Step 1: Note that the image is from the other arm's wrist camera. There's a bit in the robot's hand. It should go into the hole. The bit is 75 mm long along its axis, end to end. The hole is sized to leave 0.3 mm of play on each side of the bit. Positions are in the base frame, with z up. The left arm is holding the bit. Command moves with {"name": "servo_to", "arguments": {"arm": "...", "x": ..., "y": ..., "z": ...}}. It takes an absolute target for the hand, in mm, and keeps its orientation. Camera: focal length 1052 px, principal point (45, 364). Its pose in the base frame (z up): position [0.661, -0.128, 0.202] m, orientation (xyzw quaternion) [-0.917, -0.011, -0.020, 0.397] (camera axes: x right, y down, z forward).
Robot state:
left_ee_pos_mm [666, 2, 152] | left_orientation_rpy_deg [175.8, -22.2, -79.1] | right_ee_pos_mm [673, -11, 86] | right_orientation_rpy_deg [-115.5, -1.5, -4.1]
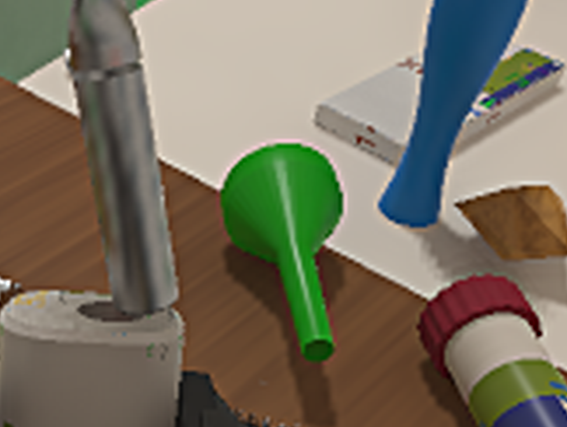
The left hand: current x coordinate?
666 mm

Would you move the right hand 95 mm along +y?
{"name": "servo_to", "arguments": {"arm": "right", "x": 673, "y": 84, "z": 86}}
